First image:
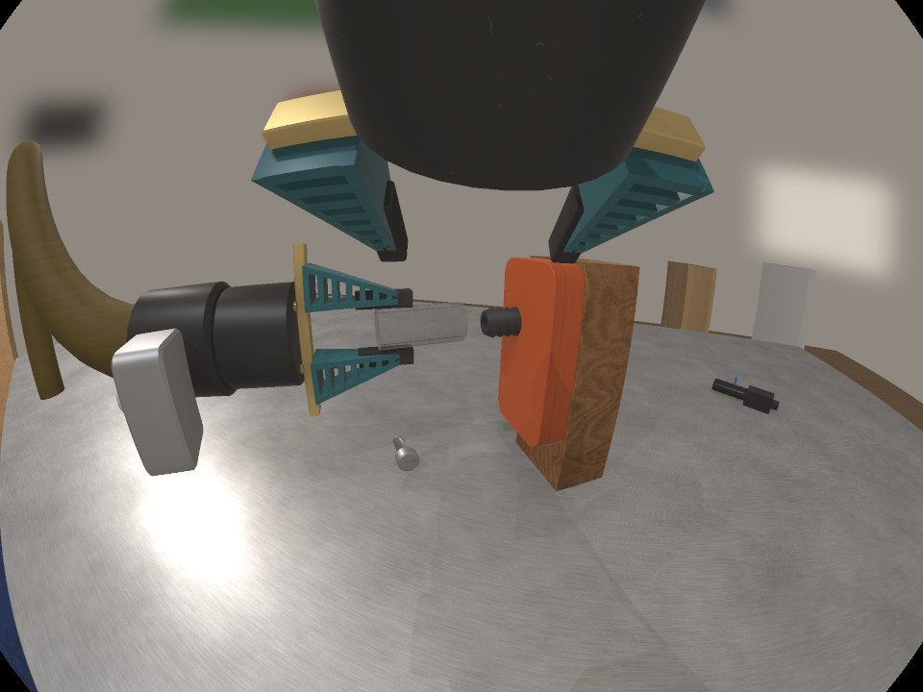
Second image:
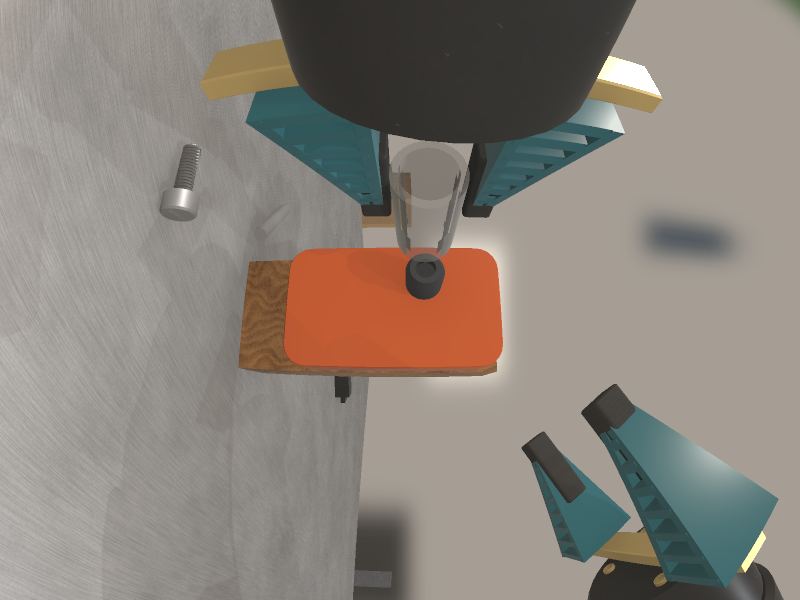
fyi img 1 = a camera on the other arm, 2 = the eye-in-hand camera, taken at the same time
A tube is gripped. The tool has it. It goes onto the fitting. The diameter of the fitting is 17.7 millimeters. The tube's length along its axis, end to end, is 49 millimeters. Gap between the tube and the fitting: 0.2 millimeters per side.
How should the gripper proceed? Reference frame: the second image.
Swing the tube's back end 4 degrees farther from the camera, pivoting on its leading end. Shift the tube 2.3 mm right and 9.8 mm closer to the camera. Then push it straight on.
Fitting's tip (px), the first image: (484, 322)
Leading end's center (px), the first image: (460, 321)
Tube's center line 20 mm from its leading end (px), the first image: (428, 324)
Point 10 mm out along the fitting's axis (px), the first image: (467, 323)
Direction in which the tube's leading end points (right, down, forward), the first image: [0.94, -0.11, 0.33]
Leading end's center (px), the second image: (424, 235)
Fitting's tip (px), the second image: (425, 268)
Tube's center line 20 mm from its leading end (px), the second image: (426, 215)
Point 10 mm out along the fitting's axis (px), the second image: (427, 259)
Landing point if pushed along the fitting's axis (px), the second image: (423, 246)
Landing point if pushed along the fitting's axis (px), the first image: (478, 320)

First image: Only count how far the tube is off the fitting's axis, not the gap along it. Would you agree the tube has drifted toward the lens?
No

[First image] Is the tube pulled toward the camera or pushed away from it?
pushed
